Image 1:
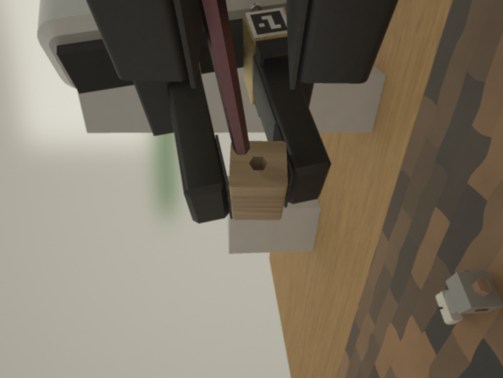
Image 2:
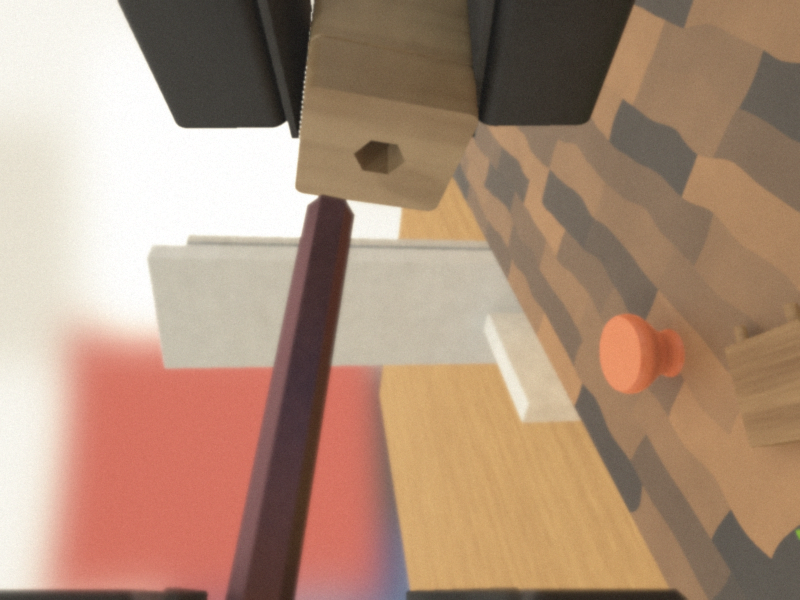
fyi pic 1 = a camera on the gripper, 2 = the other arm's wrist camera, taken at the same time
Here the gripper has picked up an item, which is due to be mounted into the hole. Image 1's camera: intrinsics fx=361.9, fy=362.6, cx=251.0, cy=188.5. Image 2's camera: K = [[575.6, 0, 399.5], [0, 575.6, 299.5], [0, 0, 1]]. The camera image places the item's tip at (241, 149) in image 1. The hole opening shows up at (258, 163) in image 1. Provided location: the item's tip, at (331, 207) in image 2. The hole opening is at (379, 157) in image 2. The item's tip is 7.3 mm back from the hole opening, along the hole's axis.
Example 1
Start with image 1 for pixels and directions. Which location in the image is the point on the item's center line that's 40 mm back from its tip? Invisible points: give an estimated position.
(216, 25)

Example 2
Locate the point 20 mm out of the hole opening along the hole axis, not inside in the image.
(259, 120)

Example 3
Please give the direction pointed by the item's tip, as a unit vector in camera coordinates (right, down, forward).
[0.09, 0.47, 0.88]

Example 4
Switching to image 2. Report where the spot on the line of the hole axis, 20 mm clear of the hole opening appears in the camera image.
(376, 327)

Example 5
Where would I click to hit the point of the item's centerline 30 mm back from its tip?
(273, 526)

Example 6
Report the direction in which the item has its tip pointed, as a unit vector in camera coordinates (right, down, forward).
[0.09, -0.88, 0.47]

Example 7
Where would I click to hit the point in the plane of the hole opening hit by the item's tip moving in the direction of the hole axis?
(335, 150)

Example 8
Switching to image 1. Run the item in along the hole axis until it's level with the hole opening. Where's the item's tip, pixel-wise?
(242, 163)

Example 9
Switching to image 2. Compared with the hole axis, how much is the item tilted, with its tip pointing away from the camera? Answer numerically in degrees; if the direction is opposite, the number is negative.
+1

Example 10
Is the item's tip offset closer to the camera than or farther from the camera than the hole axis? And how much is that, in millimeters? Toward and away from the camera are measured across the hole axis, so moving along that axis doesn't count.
closer, 0.7 mm

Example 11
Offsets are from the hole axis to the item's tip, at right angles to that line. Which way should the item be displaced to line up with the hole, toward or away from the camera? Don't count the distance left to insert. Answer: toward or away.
away

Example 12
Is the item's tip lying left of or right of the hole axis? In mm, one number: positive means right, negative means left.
-4.8

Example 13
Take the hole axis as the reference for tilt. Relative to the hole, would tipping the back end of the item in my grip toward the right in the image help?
Yes

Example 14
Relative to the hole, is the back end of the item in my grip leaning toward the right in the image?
No

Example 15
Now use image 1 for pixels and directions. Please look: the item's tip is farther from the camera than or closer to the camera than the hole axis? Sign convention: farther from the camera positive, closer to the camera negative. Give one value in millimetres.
+0.1

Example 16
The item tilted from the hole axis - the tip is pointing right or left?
right

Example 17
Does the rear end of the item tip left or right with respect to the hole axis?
left
